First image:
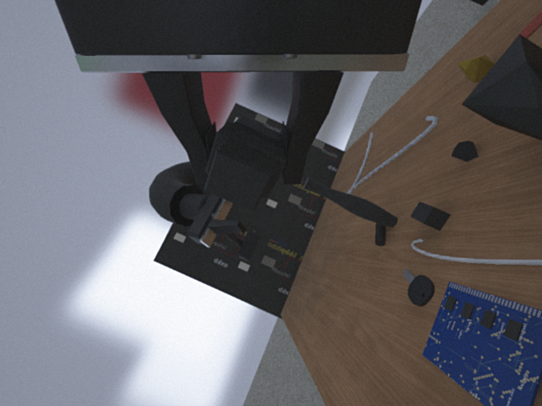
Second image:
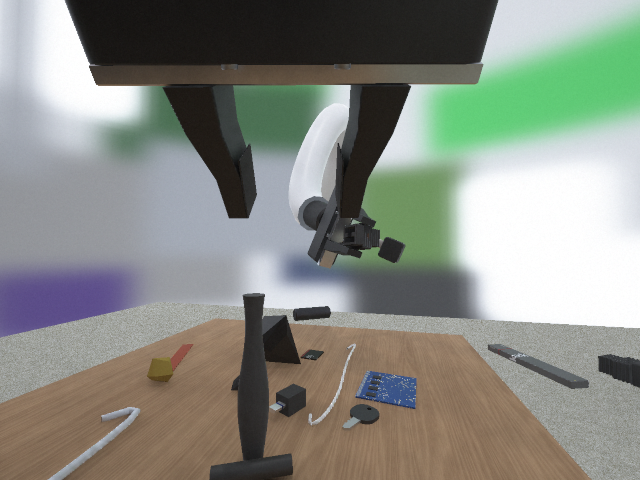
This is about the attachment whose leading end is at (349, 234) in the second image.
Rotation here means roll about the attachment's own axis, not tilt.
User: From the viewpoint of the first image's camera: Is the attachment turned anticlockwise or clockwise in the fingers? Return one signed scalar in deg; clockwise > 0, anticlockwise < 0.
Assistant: 23
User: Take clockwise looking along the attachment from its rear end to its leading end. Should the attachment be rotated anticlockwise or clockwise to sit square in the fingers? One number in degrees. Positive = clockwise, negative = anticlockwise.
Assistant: -23
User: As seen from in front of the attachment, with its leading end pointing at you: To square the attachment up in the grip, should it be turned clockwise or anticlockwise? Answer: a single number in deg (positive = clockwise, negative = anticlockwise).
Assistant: 23
